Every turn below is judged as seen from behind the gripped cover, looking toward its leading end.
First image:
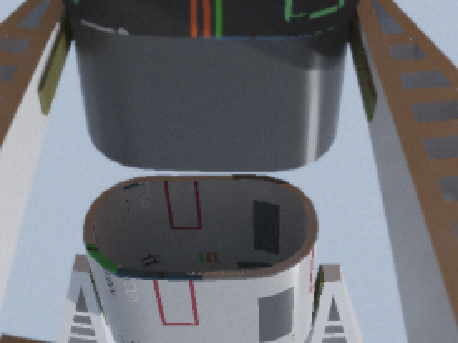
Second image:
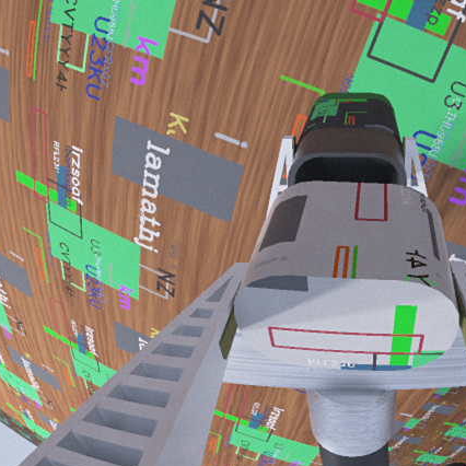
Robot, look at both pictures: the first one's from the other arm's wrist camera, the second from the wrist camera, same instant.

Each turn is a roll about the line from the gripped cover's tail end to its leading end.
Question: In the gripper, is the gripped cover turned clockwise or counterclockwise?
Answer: clockwise
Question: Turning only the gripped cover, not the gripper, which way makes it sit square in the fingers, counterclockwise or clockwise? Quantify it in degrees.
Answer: 2° counterclockwise
